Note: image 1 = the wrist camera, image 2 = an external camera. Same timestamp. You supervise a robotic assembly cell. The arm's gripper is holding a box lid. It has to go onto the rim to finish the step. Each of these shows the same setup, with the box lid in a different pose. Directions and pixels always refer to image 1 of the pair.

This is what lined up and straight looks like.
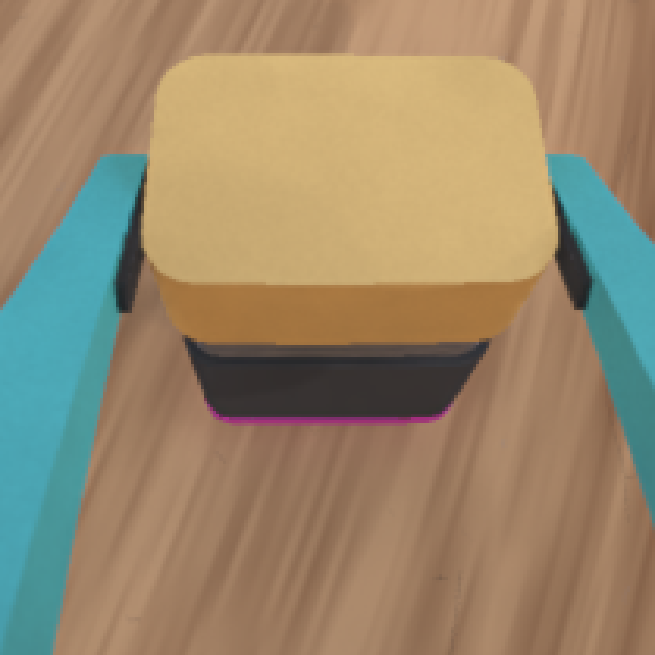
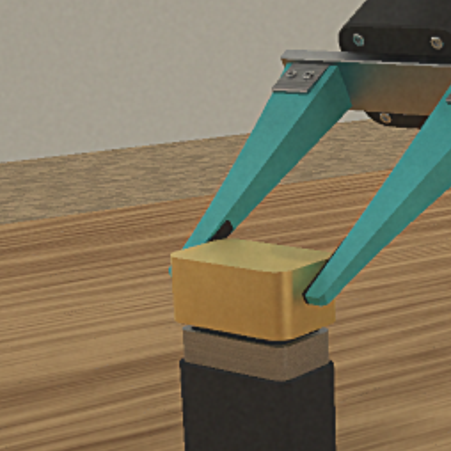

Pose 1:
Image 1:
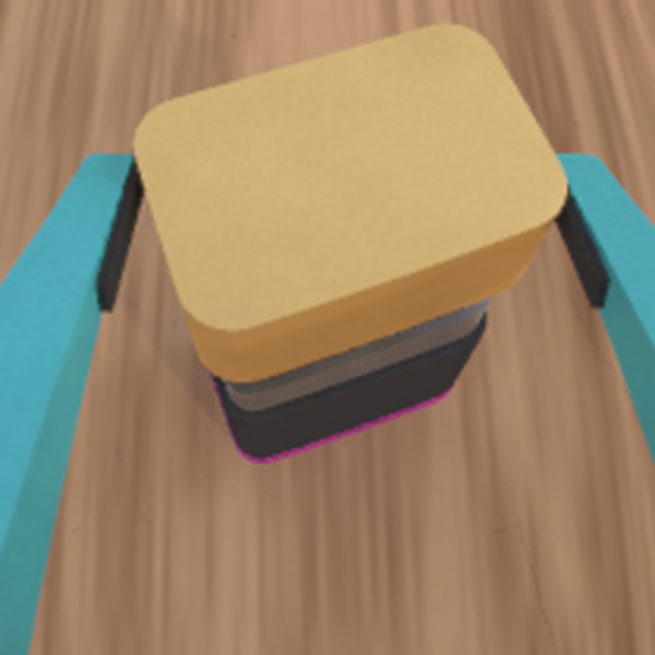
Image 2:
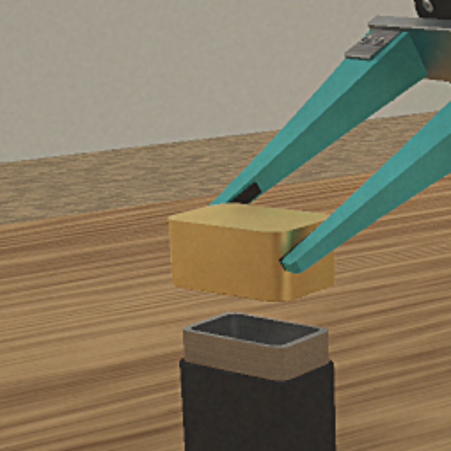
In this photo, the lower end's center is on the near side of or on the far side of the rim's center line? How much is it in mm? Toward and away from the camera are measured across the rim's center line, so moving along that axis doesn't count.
0 mm
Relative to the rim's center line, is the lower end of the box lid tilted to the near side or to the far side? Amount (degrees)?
0°
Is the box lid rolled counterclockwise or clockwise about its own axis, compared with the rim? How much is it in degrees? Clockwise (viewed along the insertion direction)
0°
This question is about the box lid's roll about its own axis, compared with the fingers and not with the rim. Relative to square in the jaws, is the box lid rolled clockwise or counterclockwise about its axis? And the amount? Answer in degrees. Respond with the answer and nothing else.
20° counterclockwise
